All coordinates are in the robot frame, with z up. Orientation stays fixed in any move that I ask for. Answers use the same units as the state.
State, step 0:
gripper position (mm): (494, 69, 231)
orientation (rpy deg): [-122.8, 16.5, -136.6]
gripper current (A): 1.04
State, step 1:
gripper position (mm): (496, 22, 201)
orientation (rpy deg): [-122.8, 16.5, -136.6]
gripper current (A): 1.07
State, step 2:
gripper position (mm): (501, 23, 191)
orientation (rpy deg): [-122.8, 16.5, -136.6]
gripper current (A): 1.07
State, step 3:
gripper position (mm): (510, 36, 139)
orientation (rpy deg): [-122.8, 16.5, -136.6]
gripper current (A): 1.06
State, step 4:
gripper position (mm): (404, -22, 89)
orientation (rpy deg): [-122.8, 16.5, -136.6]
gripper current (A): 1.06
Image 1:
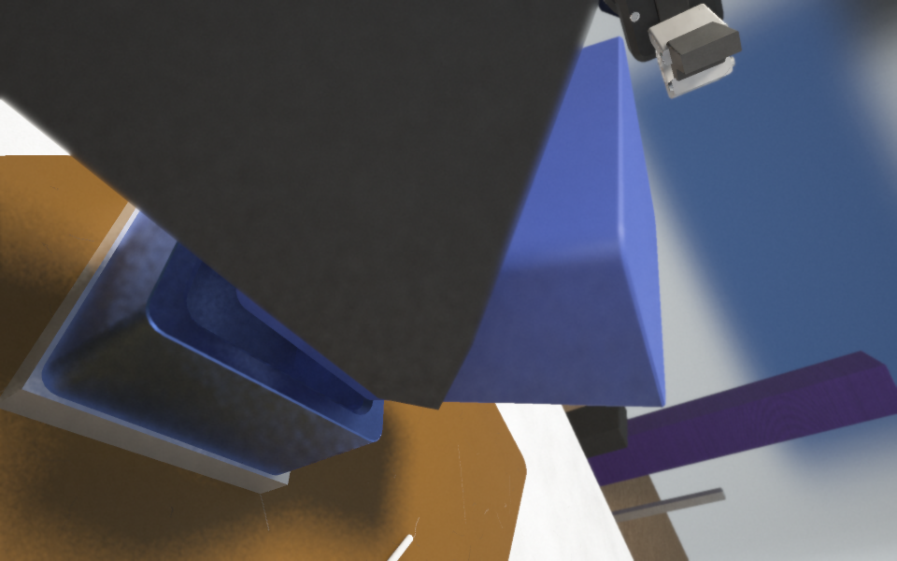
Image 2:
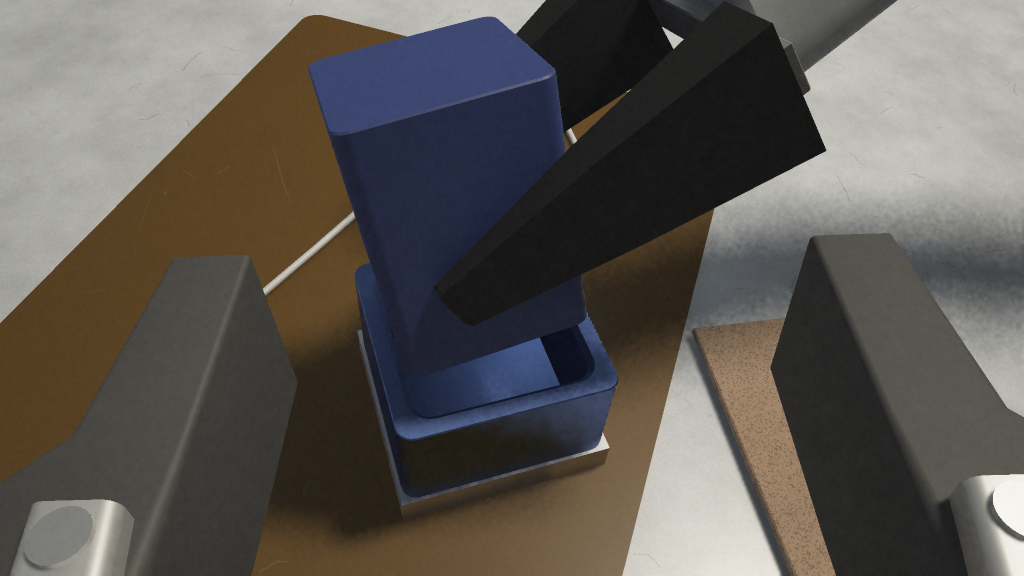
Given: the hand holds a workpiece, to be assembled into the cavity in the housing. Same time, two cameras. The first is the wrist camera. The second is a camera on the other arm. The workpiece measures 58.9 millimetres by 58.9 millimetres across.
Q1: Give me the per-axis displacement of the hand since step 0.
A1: (-90, -91, -142)
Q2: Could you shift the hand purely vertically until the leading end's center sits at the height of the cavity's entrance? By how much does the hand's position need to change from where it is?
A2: (0, 0, -14)
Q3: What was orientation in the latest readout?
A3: [-122.8, 16.5, -136.6]
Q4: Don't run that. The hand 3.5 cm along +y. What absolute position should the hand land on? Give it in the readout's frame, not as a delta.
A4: (404, 13, 89)
